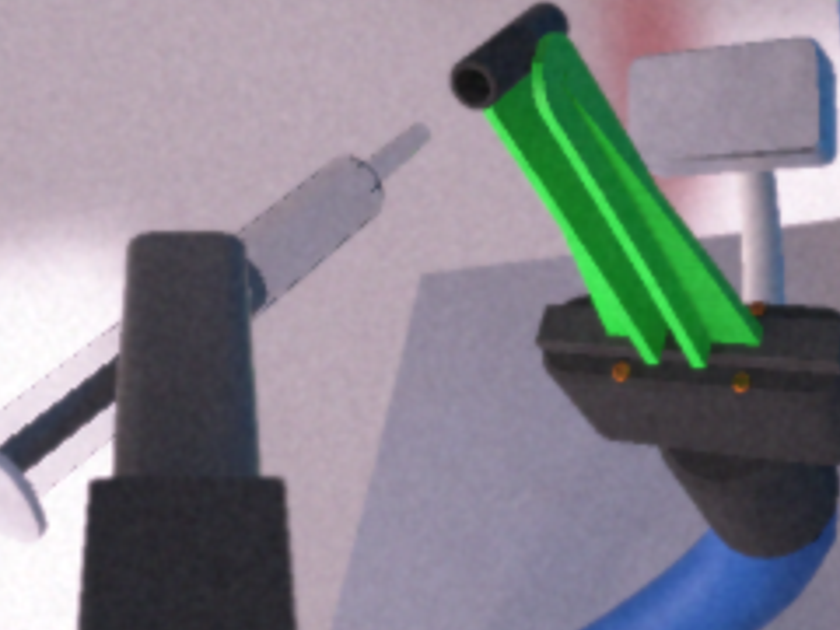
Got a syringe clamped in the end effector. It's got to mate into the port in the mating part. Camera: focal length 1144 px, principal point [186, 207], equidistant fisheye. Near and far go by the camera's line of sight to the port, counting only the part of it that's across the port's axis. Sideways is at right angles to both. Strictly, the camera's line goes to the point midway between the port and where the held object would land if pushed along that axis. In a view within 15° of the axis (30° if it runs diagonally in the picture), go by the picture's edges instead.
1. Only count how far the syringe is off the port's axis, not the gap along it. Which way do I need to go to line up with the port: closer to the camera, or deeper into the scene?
Deeper into the scene.
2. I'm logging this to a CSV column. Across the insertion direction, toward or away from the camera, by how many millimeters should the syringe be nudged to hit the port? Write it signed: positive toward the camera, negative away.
-1.5
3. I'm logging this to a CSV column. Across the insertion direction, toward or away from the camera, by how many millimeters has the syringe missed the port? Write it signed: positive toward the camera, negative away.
1.5
